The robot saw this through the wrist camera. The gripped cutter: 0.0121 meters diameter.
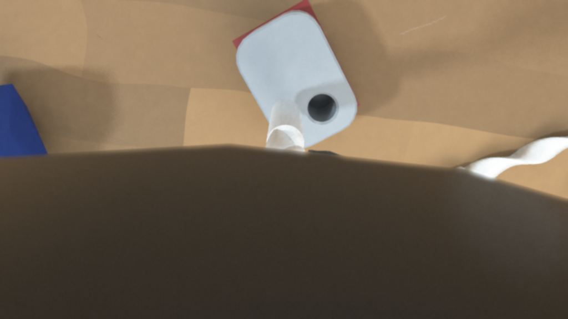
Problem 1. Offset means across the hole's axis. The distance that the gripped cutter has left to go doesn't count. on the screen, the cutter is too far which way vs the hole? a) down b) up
b

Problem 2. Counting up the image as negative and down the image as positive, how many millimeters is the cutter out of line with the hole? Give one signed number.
-0.7 mm

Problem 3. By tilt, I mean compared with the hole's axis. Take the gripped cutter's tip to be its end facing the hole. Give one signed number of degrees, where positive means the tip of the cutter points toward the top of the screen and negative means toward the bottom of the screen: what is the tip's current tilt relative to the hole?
-2

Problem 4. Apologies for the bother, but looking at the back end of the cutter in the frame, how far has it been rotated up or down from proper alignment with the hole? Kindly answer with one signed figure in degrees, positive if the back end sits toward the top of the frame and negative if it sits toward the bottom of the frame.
+2°

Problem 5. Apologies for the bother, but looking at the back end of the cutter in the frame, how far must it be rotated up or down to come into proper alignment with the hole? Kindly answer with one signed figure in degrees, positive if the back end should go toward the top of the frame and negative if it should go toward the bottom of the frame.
-2°

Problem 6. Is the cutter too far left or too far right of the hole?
left
